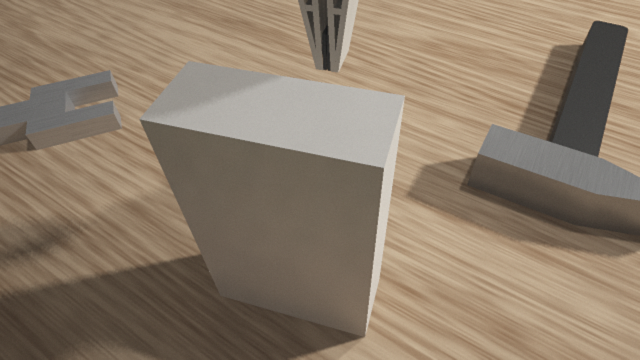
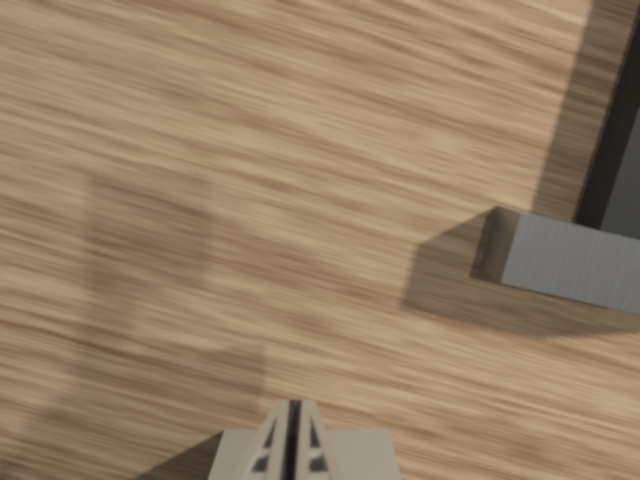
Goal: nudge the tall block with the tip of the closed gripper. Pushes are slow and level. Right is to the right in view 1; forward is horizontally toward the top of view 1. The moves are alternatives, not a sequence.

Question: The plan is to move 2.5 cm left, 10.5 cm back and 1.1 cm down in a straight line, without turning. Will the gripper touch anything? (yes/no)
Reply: yes

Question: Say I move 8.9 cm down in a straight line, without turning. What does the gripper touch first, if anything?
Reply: The table

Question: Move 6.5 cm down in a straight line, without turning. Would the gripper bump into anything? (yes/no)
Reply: no

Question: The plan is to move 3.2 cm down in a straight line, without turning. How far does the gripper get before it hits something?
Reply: All the way
